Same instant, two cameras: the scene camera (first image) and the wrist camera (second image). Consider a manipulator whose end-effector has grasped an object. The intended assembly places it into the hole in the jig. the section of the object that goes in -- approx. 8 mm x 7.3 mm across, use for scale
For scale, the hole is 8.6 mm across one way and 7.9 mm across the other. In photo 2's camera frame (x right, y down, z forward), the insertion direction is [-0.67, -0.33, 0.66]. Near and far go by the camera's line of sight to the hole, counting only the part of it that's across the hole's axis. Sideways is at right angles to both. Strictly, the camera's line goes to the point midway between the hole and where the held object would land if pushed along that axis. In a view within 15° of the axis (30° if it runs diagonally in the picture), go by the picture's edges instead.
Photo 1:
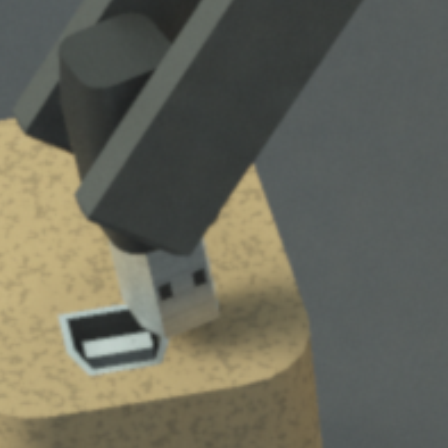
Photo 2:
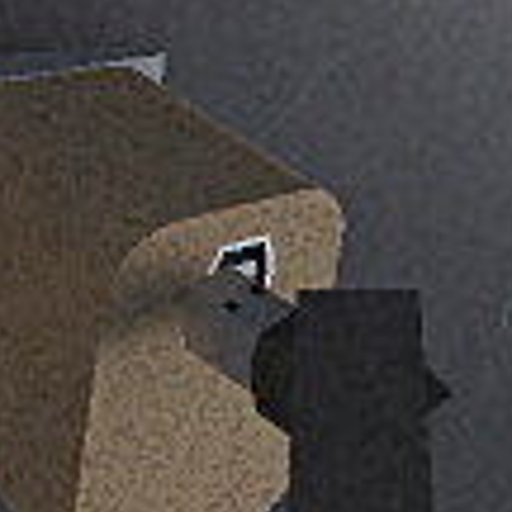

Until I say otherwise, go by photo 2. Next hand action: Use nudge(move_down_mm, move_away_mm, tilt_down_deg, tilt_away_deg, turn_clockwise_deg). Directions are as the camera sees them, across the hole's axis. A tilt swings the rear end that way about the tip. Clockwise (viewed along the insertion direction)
nudge(-3.9, 4.6, 3, -3, 14)
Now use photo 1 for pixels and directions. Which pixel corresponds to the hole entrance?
[117, 338]
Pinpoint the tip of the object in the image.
[176, 308]
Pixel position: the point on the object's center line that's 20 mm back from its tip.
[138, 145]
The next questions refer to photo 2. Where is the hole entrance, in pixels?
[238, 277]
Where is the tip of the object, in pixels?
[209, 301]
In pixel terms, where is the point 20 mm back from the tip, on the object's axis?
[343, 391]
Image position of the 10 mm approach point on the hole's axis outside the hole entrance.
[296, 321]
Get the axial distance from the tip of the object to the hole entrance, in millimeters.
2.4
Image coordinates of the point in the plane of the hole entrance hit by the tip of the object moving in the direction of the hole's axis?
[195, 290]
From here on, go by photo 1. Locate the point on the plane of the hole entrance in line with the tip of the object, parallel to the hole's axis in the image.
[179, 327]
